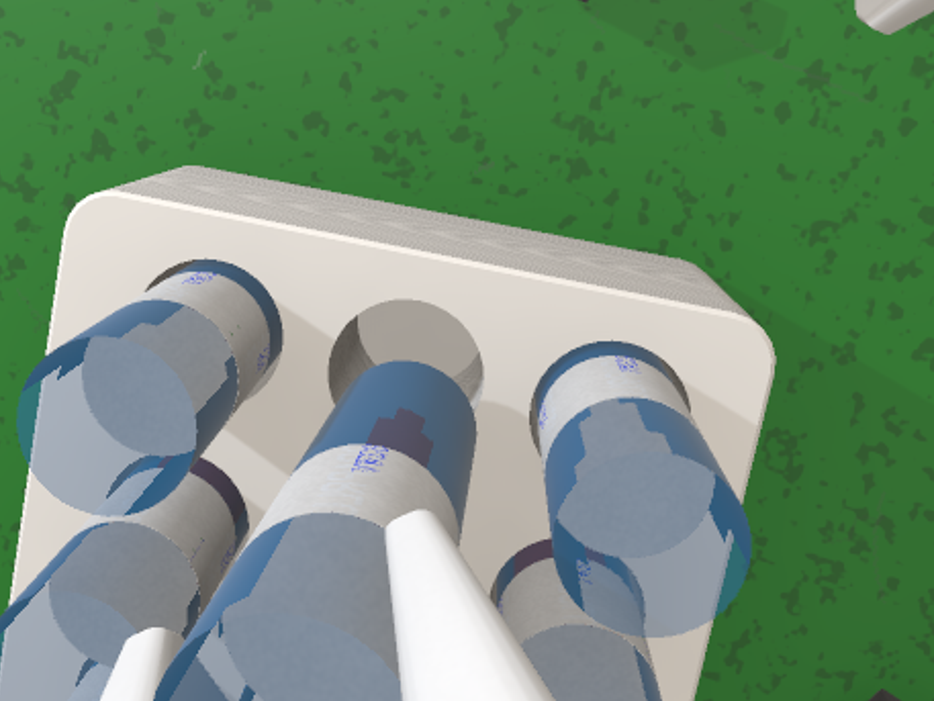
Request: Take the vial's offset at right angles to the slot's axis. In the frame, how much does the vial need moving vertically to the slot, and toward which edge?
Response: 6.6 mm, toward the top edge
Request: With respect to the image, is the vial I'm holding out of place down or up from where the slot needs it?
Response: down
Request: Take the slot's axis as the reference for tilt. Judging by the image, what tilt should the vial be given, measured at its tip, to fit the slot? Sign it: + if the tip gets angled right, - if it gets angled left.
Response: -2°
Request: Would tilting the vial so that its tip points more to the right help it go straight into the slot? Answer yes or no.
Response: no
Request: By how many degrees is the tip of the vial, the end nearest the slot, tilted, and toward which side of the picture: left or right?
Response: 2° to the right
